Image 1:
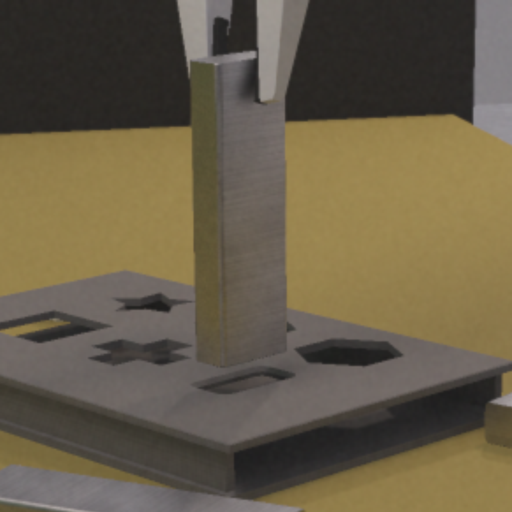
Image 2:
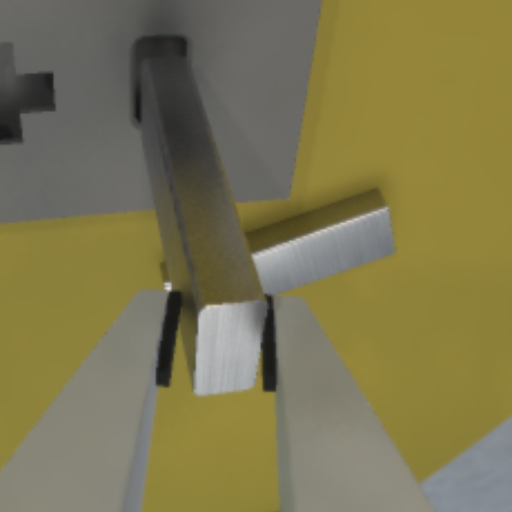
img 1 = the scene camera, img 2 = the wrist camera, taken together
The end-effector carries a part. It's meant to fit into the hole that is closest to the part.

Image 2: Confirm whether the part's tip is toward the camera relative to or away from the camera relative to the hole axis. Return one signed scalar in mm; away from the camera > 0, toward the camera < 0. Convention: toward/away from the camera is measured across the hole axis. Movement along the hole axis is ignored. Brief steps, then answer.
Image 2: tip at (164, 99), hole at (160, 84)
Image 1: tip at (241, 355), hole at (243, 379)
Let g be the gap along the axis, d the offset away from image 2's camera, and s the offset to the right in image 2
s ≈ -0.2 mm
In image 2 it looks 4.4 mm out along the axis: 0.53 g + 0.85 d = 4.4
In image 1 it looks 6.9 mm out along the axis: 0.96 g - 0.22 d - 0.15 s = 6.9
Solving: g = 7.3 mm, d = 0.6 mm
Final answer: 0.6

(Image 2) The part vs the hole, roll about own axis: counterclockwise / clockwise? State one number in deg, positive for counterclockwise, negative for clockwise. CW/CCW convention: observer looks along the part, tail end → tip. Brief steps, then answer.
Across its tip, its midline runs from (141, 101) to (187, 98)
Matched to the hole, that would run from (141, 101) to (187, 98)
So it's rolled about 0°
Final answer: 0
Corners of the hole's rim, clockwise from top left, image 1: (191, 384), (261, 366), (295, 375), (224, 394)
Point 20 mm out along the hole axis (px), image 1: (243, 312)
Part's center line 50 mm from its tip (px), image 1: (239, 182)
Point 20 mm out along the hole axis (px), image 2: (171, 124)
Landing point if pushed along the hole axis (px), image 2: (160, 85)
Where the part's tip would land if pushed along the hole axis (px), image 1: (242, 380)
